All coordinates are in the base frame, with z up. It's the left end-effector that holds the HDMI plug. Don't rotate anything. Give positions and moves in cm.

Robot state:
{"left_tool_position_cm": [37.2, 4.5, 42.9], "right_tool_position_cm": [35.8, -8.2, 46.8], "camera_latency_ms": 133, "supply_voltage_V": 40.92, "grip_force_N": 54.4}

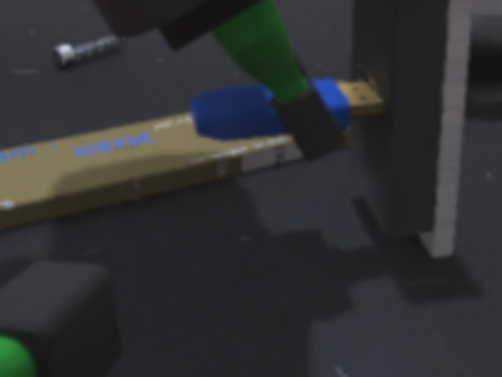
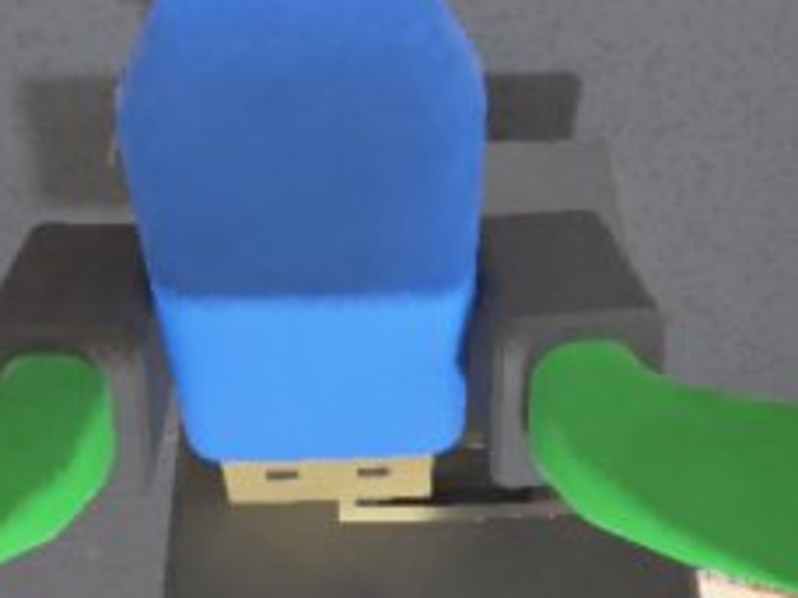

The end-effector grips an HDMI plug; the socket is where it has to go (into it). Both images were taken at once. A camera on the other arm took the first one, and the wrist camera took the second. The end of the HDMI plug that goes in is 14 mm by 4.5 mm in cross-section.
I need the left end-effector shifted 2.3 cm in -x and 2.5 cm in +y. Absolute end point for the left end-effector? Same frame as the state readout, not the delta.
[34.9, 7.0, 42.9]
